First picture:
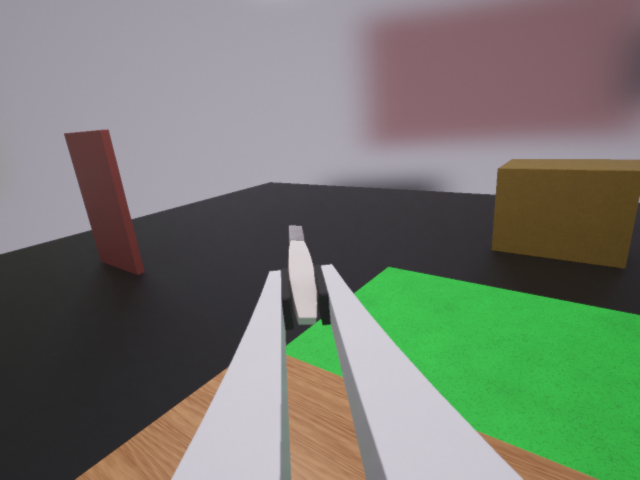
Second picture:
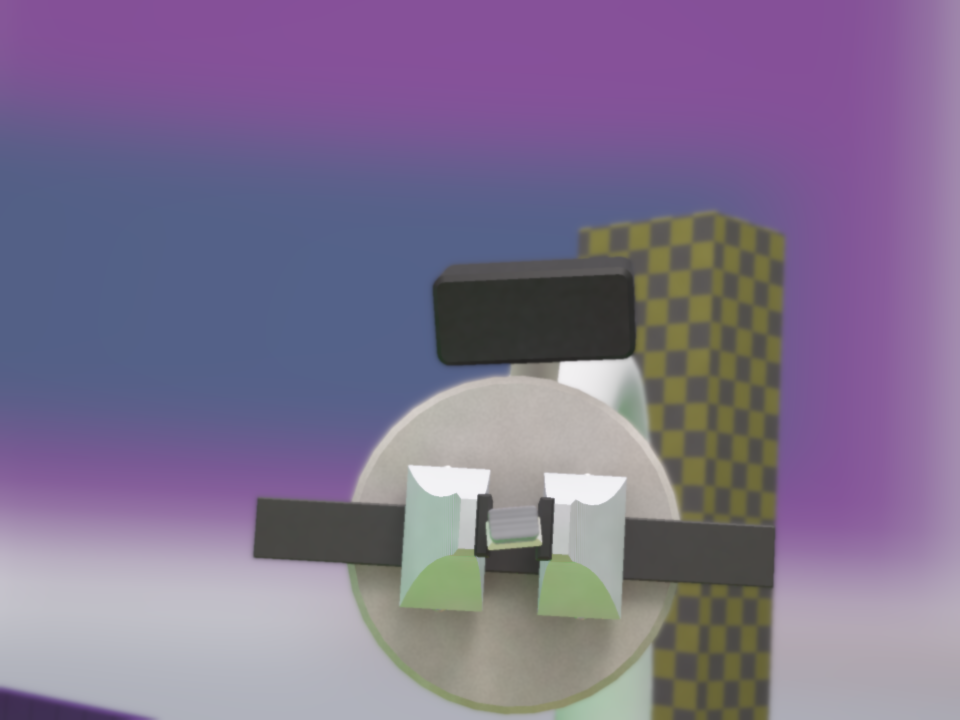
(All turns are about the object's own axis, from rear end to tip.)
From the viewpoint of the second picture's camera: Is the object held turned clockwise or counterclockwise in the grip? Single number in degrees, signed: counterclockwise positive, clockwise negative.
+8
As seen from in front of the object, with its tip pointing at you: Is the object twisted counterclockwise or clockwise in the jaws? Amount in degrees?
8° counterclockwise
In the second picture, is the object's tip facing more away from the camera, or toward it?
toward
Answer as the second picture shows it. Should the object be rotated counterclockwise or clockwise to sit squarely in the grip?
clockwise
